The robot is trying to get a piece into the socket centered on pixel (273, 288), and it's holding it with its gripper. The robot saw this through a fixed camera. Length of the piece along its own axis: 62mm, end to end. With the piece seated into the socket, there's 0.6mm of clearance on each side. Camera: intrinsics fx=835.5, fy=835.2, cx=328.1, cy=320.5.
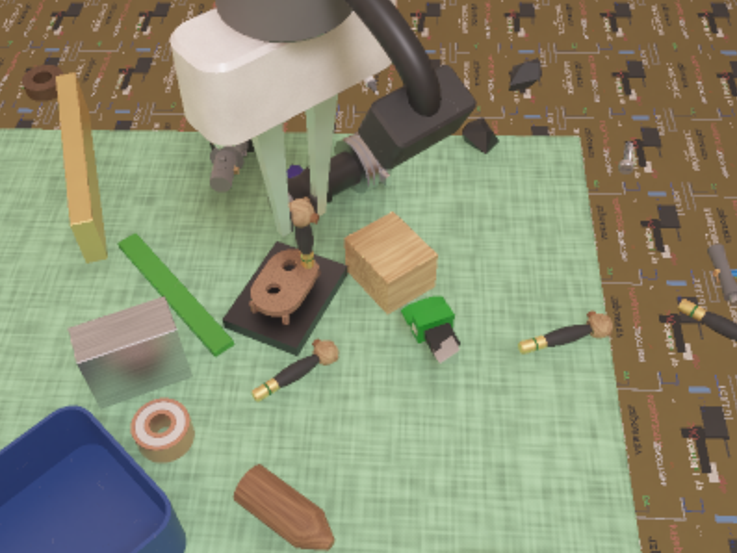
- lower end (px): (308, 263)
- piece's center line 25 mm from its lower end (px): (305, 242)
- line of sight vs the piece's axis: 33°
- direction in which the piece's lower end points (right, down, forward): [0.06, 0.48, 0.87]
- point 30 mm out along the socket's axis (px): (268, 258)
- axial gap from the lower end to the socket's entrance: 21 mm
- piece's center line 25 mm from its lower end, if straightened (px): (305, 237)
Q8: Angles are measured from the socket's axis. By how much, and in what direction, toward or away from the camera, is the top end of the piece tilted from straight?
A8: 7° toward the camera
